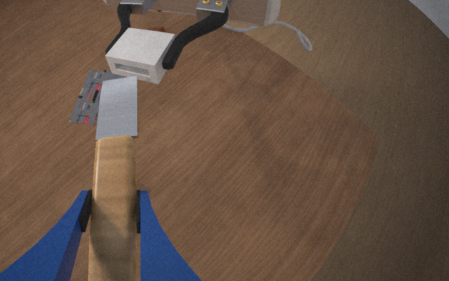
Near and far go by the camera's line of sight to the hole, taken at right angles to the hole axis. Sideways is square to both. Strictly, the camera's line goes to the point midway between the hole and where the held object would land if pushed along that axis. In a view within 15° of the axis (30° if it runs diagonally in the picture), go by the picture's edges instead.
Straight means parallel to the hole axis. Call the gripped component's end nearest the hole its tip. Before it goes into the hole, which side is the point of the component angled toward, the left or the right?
It's angled toward the left.

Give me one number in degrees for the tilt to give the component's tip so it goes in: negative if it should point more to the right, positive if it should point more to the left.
-22°

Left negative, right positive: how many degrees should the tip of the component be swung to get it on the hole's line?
22°

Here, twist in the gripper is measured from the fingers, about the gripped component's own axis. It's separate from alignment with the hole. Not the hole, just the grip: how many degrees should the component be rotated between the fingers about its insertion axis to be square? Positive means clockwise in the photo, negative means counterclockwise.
10°

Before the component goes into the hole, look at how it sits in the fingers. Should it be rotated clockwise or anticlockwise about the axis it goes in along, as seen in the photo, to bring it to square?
It should be rotated clockwise.

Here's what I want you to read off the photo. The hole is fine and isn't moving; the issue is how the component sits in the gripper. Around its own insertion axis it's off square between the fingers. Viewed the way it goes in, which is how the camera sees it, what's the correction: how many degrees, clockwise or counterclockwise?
10 degrees clockwise

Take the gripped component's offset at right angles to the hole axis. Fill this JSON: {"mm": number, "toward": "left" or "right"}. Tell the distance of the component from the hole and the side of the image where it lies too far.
{"mm": 1.9, "toward": "left"}

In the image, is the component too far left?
Yes

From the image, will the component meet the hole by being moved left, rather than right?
No

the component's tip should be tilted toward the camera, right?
yes
